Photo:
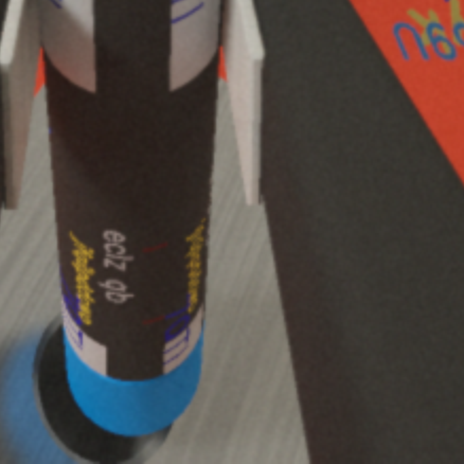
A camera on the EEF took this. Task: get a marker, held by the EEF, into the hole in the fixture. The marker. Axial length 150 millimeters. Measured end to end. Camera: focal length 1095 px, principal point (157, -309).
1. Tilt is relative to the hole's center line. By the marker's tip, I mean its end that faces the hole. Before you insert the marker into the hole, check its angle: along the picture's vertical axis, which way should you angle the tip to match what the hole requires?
Up
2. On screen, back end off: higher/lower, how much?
Higher, 5°
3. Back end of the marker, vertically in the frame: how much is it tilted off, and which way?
5°, up
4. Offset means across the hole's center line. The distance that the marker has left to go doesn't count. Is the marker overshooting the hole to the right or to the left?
right
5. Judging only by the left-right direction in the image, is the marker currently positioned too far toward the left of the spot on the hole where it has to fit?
No
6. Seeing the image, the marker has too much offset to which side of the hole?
The right
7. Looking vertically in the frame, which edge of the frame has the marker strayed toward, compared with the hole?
The top edge
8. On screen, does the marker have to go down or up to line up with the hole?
Down
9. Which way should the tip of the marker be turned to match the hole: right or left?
Left
